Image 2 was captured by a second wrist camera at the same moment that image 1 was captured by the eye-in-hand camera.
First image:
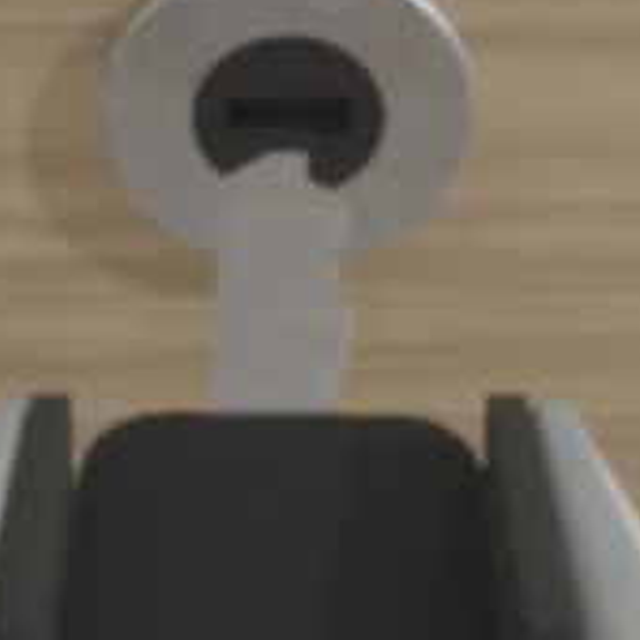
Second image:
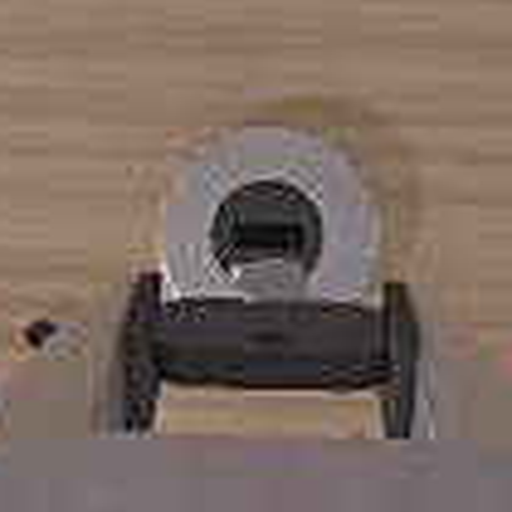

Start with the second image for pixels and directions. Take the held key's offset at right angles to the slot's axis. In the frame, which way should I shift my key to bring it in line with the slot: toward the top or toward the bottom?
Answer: top
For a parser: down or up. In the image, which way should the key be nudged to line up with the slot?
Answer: up
